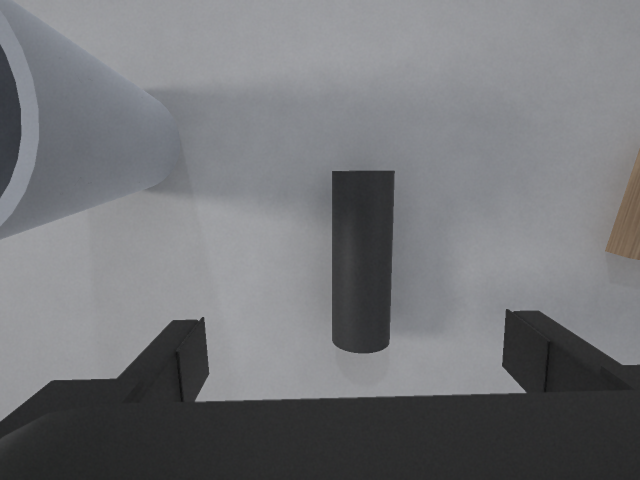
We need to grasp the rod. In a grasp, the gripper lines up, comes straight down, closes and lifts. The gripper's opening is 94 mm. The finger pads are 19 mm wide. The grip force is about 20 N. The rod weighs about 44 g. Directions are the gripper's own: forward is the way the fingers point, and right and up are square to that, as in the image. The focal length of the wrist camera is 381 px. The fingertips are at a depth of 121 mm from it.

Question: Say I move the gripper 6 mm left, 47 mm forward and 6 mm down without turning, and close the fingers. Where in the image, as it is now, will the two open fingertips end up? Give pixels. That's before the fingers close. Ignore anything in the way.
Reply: (224, 311) and (437, 305)

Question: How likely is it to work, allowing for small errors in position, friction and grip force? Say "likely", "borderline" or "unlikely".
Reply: unlikely
